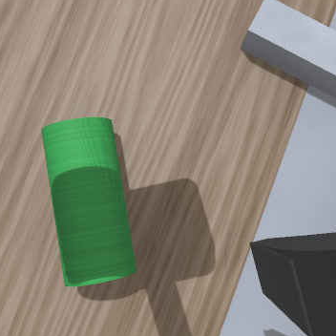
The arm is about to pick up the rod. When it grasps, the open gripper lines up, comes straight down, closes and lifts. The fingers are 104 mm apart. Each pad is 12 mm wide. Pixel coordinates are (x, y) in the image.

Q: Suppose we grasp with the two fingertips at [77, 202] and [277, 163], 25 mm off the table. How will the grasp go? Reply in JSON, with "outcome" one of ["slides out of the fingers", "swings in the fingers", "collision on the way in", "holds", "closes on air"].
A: {"outcome": "collision on the way in"}
